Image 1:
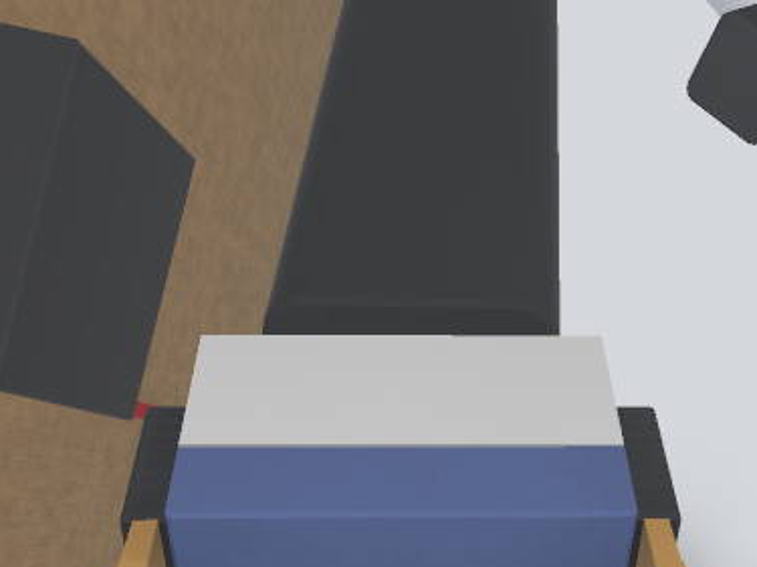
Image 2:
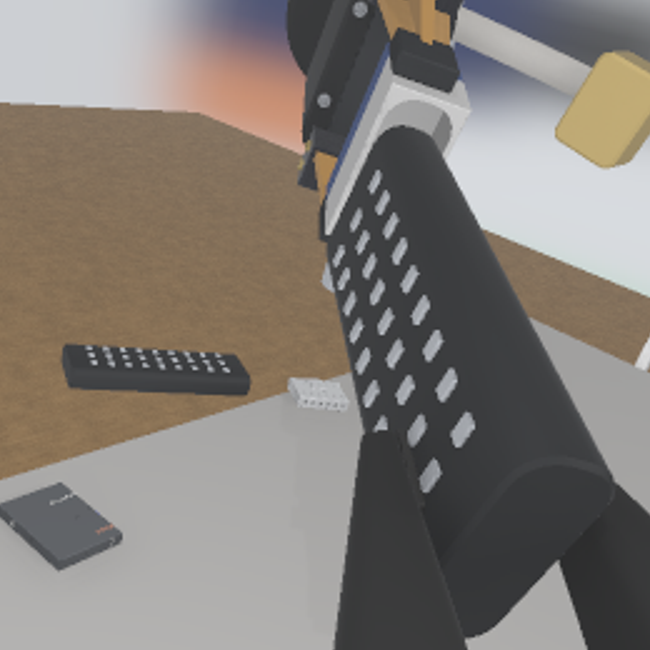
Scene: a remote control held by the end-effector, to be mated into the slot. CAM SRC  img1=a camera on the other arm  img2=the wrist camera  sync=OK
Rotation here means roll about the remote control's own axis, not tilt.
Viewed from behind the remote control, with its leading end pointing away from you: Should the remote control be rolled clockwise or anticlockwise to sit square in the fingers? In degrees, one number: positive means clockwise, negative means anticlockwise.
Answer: -19.1

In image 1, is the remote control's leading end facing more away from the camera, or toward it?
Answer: Toward

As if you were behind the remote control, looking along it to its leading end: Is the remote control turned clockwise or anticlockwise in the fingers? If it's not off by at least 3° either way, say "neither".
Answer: Clockwise
